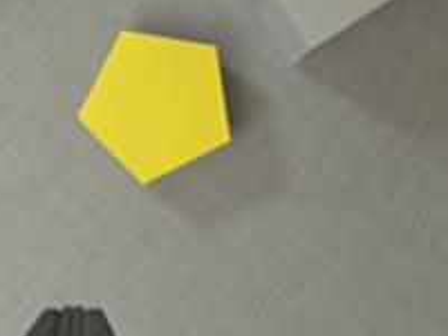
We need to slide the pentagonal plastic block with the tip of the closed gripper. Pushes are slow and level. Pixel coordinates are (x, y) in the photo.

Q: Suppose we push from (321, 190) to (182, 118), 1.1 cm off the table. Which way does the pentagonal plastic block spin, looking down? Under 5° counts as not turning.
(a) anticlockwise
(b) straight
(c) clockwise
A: b
